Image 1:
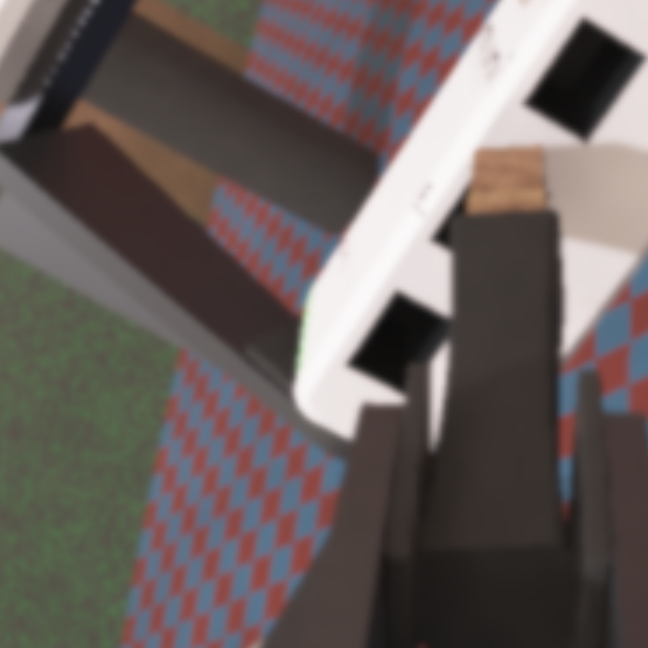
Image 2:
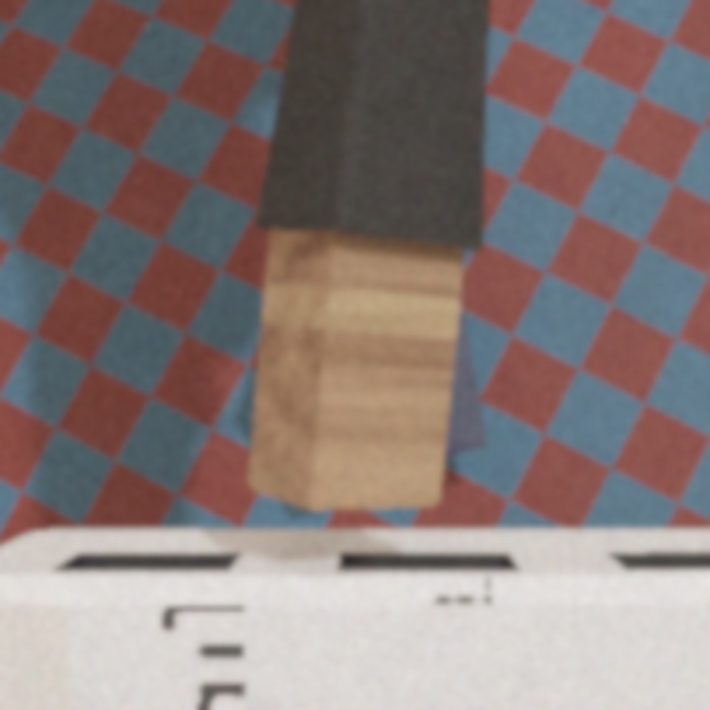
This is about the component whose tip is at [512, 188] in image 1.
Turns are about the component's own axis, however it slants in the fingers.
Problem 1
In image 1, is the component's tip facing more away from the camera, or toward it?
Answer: Away
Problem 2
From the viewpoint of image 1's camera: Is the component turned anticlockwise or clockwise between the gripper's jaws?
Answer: Anticlockwise
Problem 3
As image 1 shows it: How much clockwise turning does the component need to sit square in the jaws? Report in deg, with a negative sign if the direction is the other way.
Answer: +6
